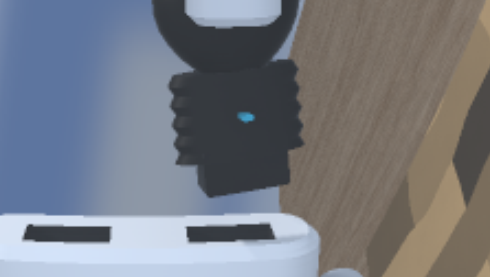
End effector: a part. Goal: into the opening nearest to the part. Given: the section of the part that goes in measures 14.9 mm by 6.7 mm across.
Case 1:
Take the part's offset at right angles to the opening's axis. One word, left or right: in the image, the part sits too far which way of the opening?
right
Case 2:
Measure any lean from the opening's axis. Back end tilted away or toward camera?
away
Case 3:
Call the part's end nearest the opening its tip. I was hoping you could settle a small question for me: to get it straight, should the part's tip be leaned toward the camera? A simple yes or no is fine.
No
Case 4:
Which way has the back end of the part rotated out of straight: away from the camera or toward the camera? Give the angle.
Away from the camera, 5°
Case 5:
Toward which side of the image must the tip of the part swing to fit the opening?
Left
